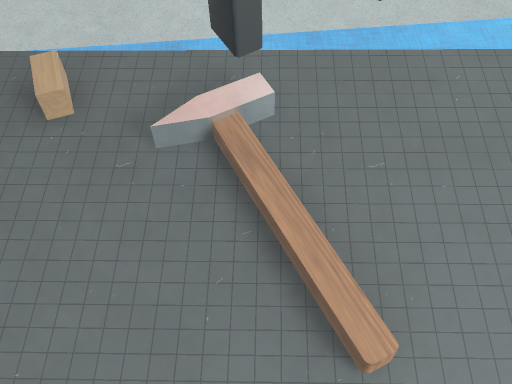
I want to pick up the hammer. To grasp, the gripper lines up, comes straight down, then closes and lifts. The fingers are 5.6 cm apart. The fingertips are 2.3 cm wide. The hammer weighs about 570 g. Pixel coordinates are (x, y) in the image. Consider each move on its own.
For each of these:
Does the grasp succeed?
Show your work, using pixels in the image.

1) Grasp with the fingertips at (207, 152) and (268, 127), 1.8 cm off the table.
Way in: clear.
The fingers overlap it by 0.3 cm from their tips.
Width at the pads: 2.4 cm
Once gripped, the pads press on it head-on.
Weight: about 570 g
Center of mass: (230, 123), 2.4 cm horizontally from the middle of where it's gripped
The pads can hold that.
Answer: Yes

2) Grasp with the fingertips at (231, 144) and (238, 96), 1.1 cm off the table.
Way in: a finger hits the hammer at (249, 82).
Answer: No

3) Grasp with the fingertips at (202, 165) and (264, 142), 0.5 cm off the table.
Way in: clear.
The fingers overlap it by 1.5 cm from their tips.
Width at the pads: 2.5 cm
Once gripped, the pads press on it head-on.
Weight: about 570 g
Center of mass: (230, 123), 2.6 cm horizontally from the middle of where it's gripped
The pads can hold that.
Answer: Yes
